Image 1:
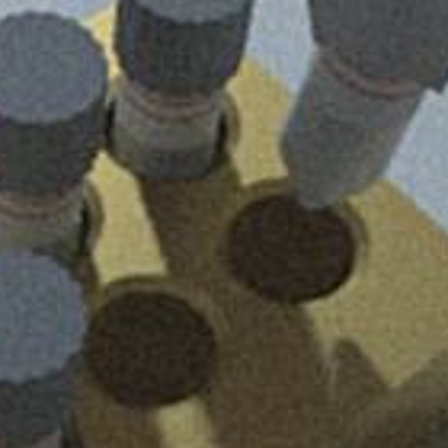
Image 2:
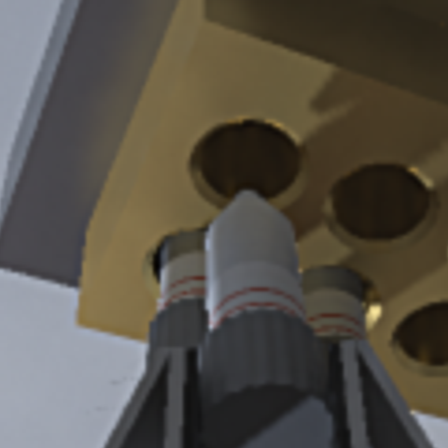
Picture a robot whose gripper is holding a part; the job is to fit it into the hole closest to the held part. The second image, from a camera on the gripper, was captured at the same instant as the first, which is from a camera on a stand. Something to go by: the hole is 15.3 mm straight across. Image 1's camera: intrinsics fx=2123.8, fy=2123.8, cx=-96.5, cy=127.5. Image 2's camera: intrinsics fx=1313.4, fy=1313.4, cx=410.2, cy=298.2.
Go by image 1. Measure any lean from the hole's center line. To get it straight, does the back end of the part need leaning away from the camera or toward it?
Away from the camera

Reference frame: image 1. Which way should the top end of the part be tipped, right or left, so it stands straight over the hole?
It should be tipped left.

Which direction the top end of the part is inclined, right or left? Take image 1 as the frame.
It is inclined to the right.

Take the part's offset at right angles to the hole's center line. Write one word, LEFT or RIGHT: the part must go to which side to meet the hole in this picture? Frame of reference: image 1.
LEFT

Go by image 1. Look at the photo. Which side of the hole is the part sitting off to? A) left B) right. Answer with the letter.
B
